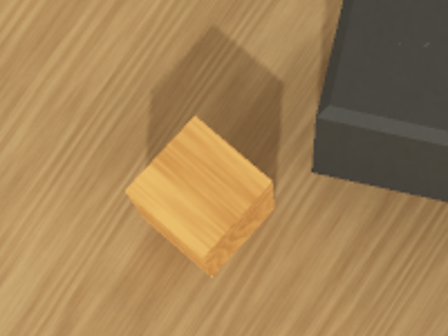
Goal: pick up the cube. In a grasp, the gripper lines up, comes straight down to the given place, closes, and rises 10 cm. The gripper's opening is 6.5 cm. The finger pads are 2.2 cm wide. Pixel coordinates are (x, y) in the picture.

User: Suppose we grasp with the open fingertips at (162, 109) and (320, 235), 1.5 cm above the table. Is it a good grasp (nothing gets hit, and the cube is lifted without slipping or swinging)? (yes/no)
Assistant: yes
